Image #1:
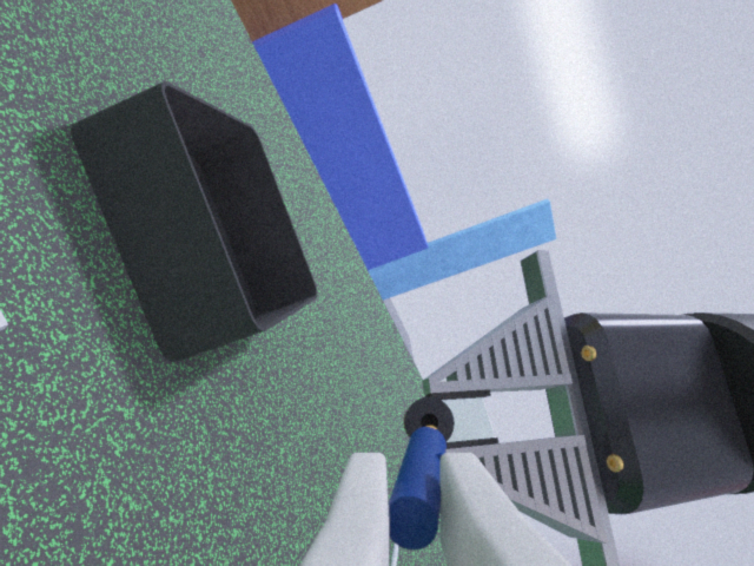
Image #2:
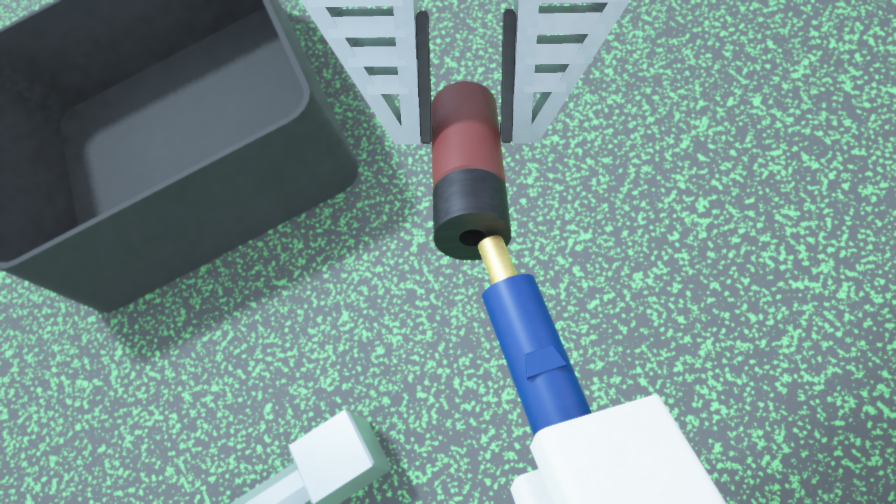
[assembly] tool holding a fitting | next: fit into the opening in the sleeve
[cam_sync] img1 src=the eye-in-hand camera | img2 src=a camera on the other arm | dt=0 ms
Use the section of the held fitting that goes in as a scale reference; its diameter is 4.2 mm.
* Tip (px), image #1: [429, 433]
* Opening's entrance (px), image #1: [429, 422]
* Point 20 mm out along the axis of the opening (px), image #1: [435, 422]
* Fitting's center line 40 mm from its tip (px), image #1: [413, 510]
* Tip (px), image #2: [489, 242]
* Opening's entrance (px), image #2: [472, 237]
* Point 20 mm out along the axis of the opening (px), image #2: [480, 349]
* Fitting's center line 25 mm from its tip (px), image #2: [548, 389]
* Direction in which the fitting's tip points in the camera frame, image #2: [-0.31, -0.85, 0.43]
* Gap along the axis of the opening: 0.7 mm
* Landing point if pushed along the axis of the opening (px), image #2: [489, 238]
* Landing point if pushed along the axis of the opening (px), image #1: [429, 433]

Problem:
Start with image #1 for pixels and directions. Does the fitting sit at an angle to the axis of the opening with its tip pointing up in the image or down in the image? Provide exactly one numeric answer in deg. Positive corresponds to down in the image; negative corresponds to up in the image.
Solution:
-17

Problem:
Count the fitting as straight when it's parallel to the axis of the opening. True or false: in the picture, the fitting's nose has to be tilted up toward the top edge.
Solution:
False

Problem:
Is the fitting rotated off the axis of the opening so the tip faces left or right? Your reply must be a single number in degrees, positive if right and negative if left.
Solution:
8

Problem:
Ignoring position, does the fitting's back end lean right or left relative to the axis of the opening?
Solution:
Left

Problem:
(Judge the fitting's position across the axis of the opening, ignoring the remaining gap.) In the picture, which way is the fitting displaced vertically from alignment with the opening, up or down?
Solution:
Down

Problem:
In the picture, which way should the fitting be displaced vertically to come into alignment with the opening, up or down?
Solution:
Up
